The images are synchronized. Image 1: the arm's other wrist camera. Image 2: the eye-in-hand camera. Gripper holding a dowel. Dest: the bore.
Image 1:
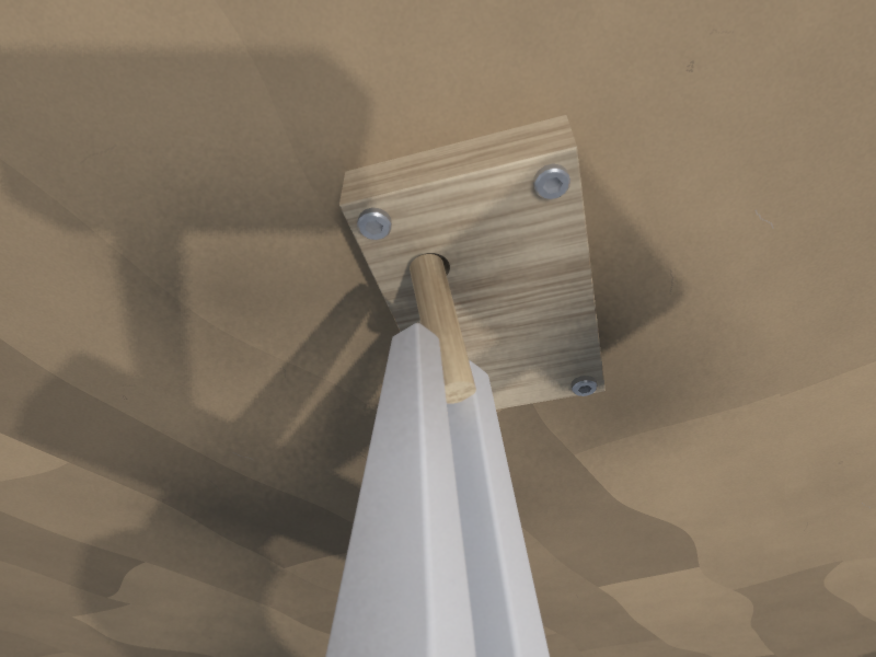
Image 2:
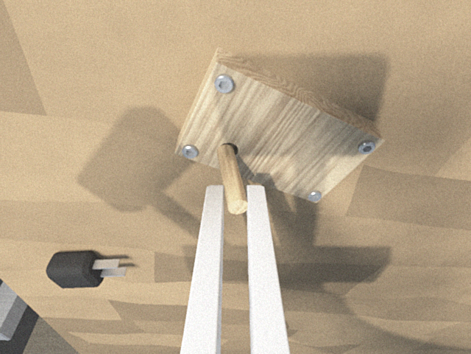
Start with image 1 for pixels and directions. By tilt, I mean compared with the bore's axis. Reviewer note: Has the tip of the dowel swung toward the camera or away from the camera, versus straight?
The tip has swung 5.4° toward the camera.
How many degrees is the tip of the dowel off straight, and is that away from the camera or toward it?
5.4°, toward the camera
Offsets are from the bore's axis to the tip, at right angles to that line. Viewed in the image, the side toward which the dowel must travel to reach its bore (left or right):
Right
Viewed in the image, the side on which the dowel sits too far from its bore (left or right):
Left
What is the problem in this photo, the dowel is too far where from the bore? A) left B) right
A
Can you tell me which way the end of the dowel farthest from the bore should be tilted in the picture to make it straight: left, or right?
Left
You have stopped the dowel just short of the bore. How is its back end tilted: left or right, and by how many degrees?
Right, 10.1°
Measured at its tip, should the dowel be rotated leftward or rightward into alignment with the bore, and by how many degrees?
Rightward, 10.1°
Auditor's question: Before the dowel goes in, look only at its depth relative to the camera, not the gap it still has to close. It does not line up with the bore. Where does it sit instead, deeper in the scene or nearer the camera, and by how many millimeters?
Nearer the camera, 1.1 mm
